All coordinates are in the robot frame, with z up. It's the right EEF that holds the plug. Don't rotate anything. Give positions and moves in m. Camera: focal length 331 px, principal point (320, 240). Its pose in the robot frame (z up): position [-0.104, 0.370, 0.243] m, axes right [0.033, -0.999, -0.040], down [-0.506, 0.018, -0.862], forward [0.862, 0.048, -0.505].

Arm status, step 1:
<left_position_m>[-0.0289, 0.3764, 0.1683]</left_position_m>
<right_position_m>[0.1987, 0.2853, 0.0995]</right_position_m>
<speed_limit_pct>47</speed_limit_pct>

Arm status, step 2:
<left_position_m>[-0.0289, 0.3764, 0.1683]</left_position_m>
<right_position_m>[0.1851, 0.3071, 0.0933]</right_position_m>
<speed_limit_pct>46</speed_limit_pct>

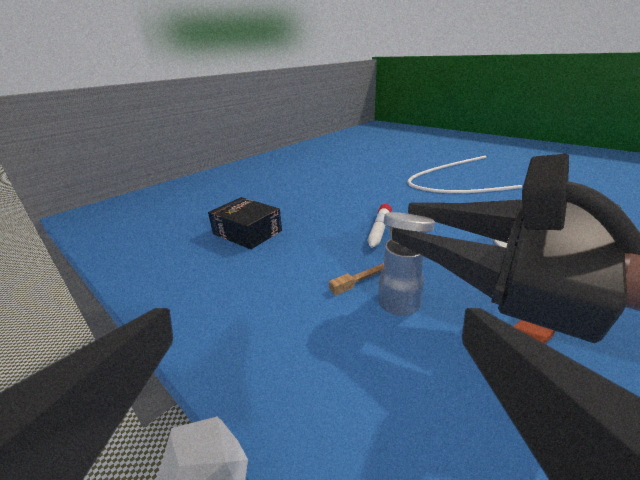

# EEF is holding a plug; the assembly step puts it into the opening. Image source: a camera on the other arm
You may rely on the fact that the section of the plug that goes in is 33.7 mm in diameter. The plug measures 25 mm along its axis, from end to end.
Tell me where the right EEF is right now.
[0.1851, 0.3071, 0.0933]
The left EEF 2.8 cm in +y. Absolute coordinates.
[-0.0289, 0.4044, 0.1683]
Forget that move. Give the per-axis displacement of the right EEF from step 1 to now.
[-0.0136, 0.0218, -0.0062]
